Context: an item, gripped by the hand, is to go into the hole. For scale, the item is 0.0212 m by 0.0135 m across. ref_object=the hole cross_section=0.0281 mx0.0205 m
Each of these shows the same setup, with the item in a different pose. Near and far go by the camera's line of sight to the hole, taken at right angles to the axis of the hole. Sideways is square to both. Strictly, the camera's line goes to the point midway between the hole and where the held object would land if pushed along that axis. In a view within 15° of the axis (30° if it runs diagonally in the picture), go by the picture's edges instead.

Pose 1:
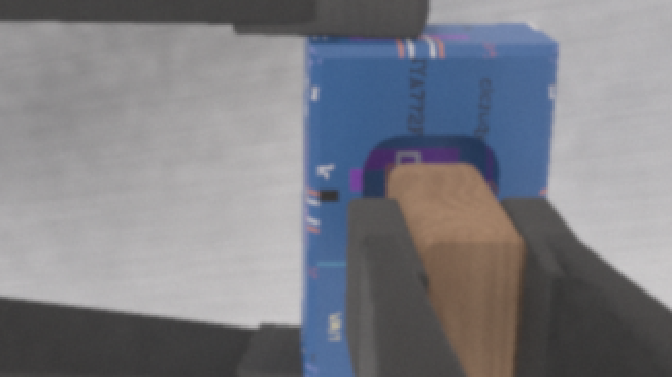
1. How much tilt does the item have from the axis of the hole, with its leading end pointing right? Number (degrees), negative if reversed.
0
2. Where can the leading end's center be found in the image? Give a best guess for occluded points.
(430, 230)
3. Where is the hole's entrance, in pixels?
(428, 225)
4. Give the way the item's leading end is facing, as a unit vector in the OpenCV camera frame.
[0.01, -0.31, 0.95]

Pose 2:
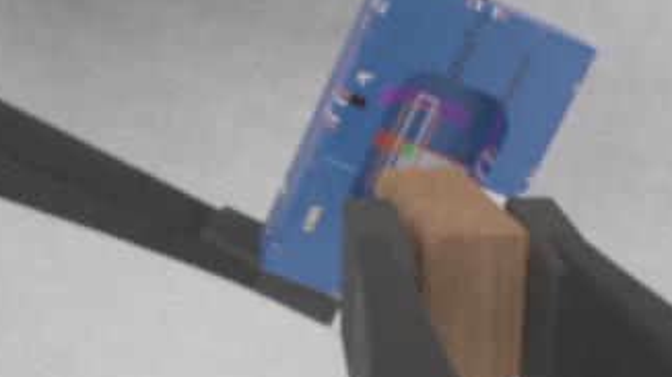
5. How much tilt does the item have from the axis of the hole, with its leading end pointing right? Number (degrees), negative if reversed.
-5
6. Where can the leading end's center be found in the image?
(417, 233)
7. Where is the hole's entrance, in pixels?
(428, 160)
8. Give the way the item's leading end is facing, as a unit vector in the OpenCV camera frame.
[-0.08, -0.27, 0.96]

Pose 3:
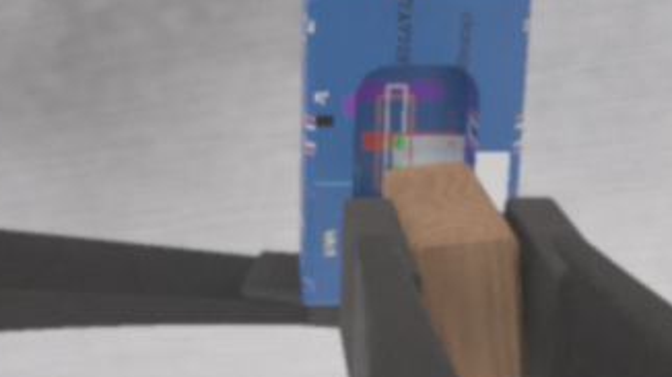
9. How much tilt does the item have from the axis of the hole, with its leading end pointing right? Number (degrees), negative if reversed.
0
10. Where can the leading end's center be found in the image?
(431, 230)
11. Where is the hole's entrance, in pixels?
(415, 147)
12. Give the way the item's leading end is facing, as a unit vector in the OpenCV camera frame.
[0.01, -0.31, 0.95]

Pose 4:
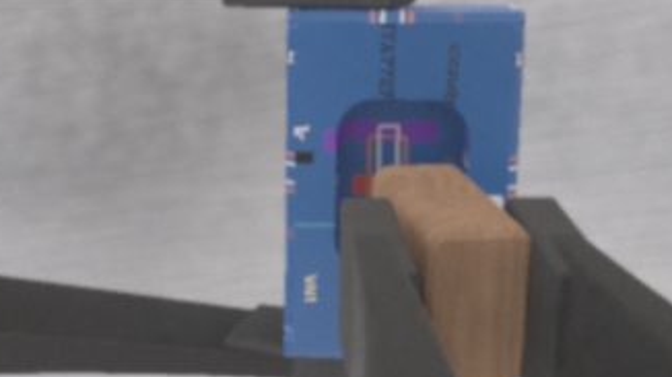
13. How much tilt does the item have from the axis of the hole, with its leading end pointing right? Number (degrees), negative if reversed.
-13
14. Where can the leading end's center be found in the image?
(413, 232)
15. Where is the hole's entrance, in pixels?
(400, 188)
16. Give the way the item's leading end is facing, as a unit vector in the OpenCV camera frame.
[-0.11, -0.29, 0.95]

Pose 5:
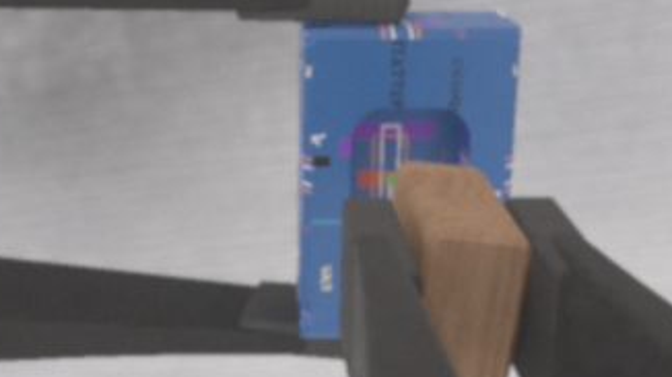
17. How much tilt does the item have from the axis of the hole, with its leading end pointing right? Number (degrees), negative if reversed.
0
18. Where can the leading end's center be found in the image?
(430, 230)
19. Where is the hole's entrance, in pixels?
(408, 187)
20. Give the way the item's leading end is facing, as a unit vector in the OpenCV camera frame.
[0.01, -0.31, 0.95]

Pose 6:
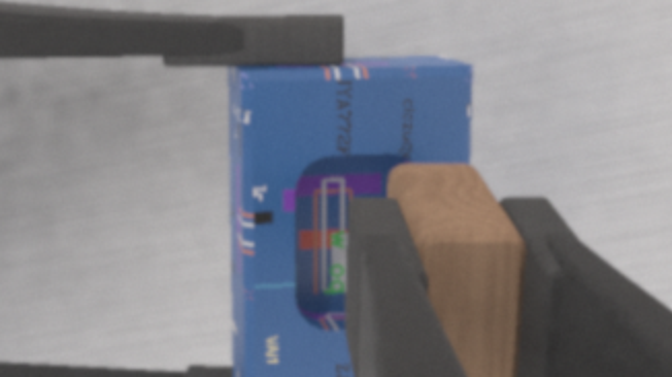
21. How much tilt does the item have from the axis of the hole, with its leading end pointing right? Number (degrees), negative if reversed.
7
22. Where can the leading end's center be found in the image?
(430, 230)
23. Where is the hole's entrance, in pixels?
(359, 243)
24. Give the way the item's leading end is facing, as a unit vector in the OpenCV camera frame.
[0.01, -0.31, 0.95]

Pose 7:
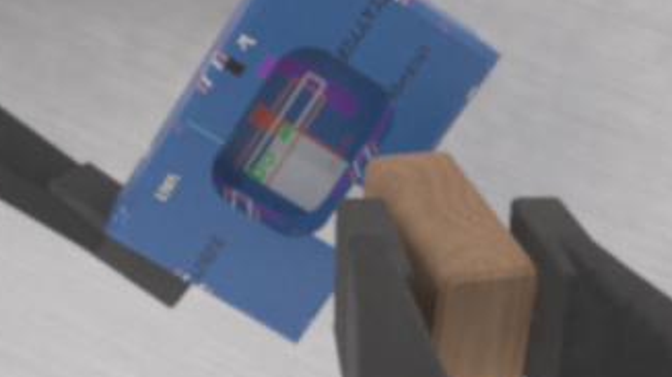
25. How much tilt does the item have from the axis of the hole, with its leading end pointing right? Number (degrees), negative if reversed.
-8
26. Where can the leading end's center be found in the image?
(402, 214)
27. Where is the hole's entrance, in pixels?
(302, 144)
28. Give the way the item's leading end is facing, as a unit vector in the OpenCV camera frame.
[-0.20, -0.50, 0.84]
